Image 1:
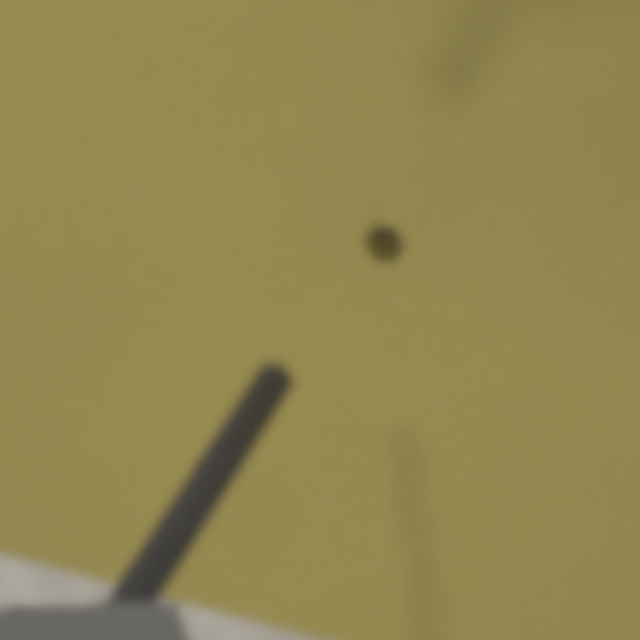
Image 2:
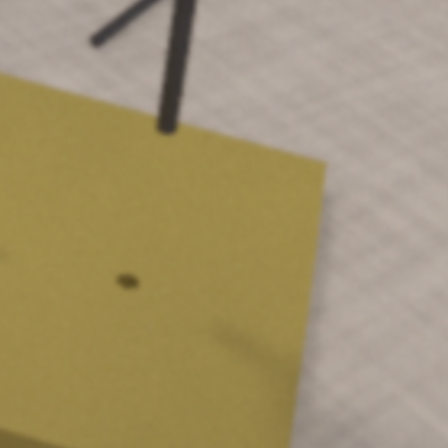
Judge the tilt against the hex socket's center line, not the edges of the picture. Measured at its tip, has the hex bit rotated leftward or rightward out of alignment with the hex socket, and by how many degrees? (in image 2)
Rightward, 5°
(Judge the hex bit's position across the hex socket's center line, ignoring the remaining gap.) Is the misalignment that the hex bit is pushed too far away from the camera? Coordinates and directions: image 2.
No
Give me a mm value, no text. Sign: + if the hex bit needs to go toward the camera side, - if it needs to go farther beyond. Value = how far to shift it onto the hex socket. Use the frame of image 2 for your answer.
-3.3
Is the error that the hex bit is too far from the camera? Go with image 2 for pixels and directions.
No
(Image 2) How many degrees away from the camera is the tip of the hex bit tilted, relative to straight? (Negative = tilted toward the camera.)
7°
